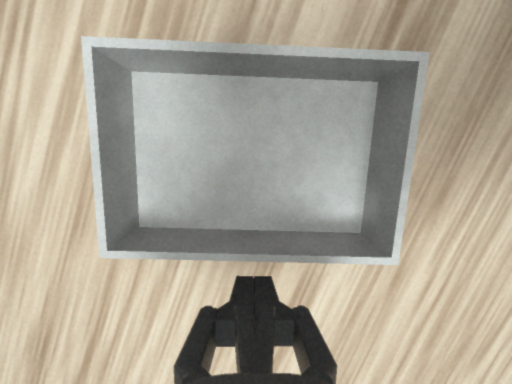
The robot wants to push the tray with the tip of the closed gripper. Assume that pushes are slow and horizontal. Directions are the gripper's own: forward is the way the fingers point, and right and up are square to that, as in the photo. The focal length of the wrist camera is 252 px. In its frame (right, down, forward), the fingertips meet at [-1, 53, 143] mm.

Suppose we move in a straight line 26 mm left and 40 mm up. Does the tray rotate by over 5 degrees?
Yes
